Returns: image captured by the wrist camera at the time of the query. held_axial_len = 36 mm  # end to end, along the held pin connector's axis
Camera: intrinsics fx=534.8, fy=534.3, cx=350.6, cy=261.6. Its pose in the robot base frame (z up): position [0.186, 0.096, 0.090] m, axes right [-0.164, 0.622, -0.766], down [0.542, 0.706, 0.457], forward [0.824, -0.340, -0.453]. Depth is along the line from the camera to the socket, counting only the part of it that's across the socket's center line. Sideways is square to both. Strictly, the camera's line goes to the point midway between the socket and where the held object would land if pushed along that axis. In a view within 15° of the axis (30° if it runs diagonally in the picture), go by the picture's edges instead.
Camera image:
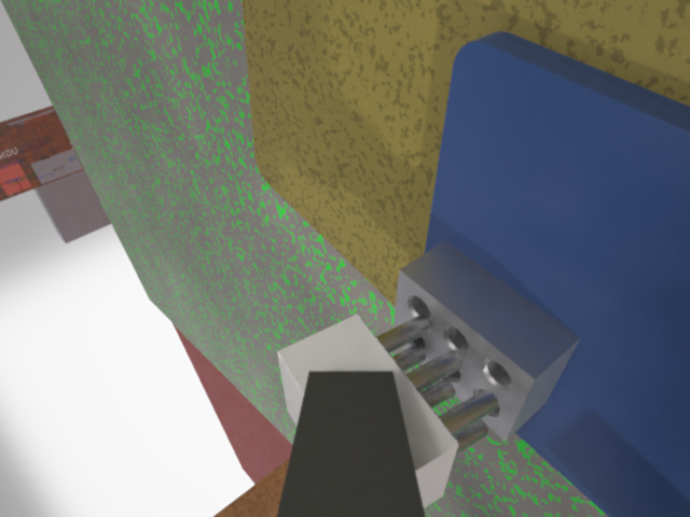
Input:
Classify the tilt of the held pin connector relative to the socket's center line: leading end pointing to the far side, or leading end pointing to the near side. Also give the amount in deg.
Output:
3° to the near side

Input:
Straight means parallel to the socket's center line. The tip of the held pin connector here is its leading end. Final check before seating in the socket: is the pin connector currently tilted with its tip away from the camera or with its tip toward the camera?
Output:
It is tilted with its tip 3° toward the camera.

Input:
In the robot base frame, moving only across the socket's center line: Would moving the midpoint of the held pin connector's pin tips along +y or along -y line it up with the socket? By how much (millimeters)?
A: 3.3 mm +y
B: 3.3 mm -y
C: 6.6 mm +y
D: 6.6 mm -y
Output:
B

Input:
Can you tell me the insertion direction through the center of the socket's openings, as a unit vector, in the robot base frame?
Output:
[0.00, 0.00, -1.00]

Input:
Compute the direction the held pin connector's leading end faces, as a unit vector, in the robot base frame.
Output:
[-0.04, 0.15, -0.99]

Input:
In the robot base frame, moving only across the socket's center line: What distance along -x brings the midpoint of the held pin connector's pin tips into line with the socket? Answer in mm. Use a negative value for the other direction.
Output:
1.3

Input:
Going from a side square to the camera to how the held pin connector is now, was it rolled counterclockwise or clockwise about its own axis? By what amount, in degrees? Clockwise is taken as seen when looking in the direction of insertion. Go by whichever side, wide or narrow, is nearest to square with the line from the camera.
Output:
24° counterclockwise

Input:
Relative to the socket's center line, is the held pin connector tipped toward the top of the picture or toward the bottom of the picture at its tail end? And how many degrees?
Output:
9° up

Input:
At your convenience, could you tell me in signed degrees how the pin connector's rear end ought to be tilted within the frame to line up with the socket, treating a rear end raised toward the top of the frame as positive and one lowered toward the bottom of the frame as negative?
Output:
-9°

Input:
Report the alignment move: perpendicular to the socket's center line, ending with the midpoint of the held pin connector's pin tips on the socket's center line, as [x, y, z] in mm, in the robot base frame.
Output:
[-1.3, -3.3, 0.0]

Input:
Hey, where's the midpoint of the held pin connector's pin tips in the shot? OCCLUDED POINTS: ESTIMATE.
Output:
(452, 373)

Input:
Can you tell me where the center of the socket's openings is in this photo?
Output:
(452, 355)

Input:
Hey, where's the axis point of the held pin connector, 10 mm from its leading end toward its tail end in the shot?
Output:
(418, 392)

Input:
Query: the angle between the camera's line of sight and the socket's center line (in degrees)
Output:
60

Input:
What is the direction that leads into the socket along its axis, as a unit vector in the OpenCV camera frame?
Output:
[0.77, -0.46, 0.45]

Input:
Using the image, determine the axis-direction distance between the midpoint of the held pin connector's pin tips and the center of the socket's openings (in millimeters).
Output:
2.5

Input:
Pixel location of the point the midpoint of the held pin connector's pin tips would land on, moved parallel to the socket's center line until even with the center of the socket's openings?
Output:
(459, 367)

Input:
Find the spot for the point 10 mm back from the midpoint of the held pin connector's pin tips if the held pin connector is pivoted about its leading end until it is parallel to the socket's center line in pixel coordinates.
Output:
(423, 397)
